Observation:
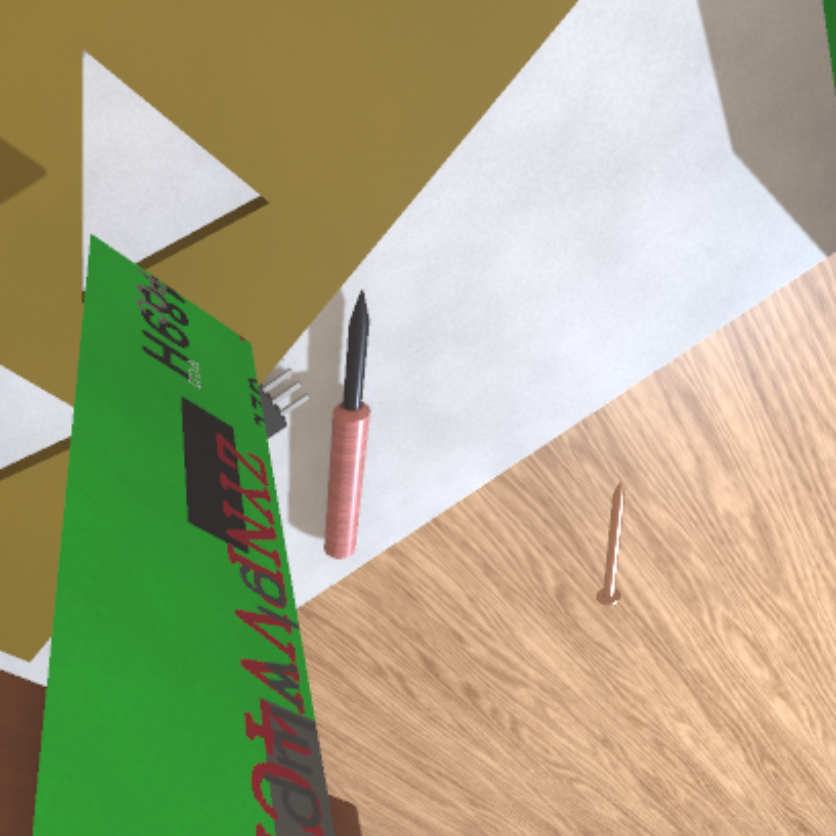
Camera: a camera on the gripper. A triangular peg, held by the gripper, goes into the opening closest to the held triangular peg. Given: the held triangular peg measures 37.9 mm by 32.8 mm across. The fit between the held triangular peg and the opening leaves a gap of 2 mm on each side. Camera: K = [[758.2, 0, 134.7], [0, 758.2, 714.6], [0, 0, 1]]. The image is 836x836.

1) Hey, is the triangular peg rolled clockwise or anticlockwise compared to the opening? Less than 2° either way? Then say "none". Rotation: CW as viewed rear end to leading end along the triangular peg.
none
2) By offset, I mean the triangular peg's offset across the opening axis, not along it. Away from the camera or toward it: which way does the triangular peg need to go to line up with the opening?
toward
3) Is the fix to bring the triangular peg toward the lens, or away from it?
Toward the lens, 17.4 mm.
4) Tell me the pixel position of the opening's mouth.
[144, 194]
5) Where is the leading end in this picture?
[144, 335]
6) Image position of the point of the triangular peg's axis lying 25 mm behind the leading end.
[145, 402]
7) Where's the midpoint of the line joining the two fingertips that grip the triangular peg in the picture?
[133, 788]
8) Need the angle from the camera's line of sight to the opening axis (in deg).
19°
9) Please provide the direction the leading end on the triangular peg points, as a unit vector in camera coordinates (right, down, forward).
[0.01, -0.80, 0.60]
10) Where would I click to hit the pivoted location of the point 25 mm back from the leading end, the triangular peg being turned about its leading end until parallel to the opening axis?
[145, 402]
